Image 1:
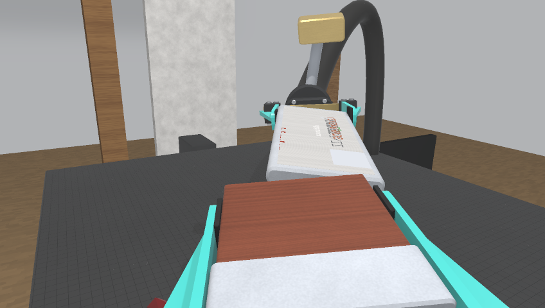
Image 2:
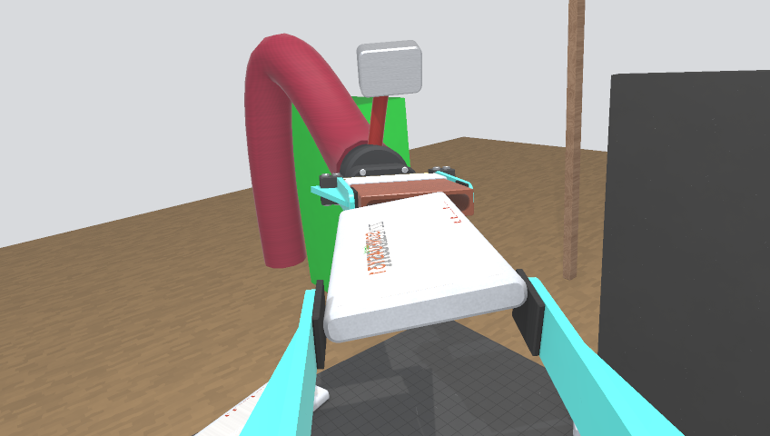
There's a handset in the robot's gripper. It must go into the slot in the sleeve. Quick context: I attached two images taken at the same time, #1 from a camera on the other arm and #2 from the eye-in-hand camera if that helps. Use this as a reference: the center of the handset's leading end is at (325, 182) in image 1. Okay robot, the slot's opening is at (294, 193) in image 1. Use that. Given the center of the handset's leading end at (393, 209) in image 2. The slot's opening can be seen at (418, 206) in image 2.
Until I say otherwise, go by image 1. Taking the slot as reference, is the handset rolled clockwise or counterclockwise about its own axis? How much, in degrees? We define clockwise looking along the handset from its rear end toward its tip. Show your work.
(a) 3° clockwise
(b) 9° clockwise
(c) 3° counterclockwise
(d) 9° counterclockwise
Across its tip, its midline runs from (268, 175) to (381, 188)
Matched to the slot, that would run from (268, 183) to (383, 181)
So it's rolled about 9° counterclockwise
Final answer: d

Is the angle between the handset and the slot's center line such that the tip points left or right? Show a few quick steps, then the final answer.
Tip at (325, 182)
50 mm back along its center line: (319, 148)
If it were straight, that would be at (309, 145)
The difference has a component of 8.7 px right
At about 1.56 px/mm, that's 8.7 / 1.56 = 5.6 mm
Its rear end leans asin(5.6 / 50) = 6° that way, so its tip points left
Final answer: Left

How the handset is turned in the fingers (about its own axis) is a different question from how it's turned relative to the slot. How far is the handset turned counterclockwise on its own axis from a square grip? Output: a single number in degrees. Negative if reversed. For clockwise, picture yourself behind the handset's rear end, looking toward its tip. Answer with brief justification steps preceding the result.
Across its tip, its midline runs from (268, 175) to (381, 188)
Square in the fingers, that would run from (268, 183) to (383, 181)
So it's rolled about 9° counterclockwise
Final answer: 9

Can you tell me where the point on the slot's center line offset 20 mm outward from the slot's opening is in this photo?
(290, 175)

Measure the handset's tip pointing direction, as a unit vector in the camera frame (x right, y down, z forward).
[-0.06, 0.36, -0.93]

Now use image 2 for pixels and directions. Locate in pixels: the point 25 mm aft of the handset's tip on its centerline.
(396, 219)

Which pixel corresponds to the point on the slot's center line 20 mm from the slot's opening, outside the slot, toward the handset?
(427, 212)

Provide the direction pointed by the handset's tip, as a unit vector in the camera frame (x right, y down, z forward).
[-0.05, -0.23, 0.97]

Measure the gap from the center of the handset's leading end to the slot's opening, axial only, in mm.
7.5

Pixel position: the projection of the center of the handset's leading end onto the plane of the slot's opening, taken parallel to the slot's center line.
(390, 207)

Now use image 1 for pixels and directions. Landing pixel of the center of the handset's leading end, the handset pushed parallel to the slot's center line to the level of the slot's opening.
(328, 189)

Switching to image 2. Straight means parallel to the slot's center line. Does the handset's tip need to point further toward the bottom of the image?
Yes
